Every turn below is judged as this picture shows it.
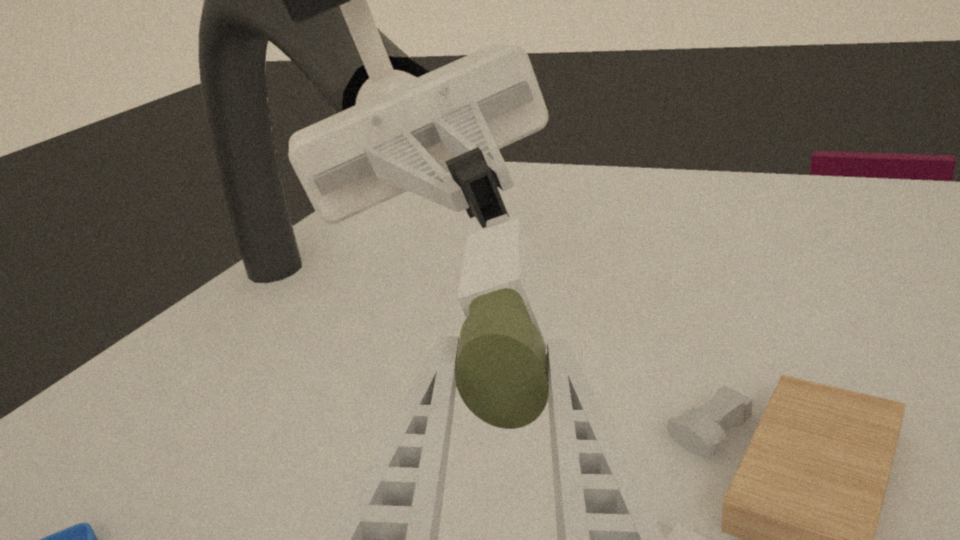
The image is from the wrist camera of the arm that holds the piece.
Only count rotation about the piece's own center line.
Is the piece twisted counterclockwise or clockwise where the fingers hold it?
counterclockwise
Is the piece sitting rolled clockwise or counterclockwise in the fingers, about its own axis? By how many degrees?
counterclockwise, 22°
